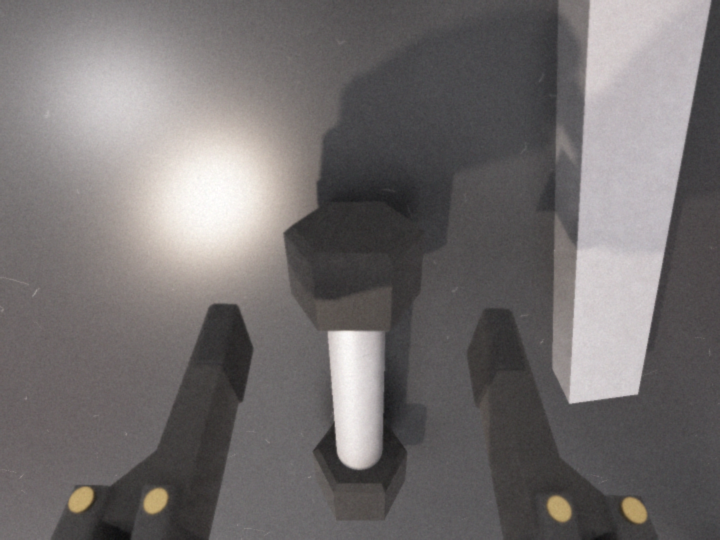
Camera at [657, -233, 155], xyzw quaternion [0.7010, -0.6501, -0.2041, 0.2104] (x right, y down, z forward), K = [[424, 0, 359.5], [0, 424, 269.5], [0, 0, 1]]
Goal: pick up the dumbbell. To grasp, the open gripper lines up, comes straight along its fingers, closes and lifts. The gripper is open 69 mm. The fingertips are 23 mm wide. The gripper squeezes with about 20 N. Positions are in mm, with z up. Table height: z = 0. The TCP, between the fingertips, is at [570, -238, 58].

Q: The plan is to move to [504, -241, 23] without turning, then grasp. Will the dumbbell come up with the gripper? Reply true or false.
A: true
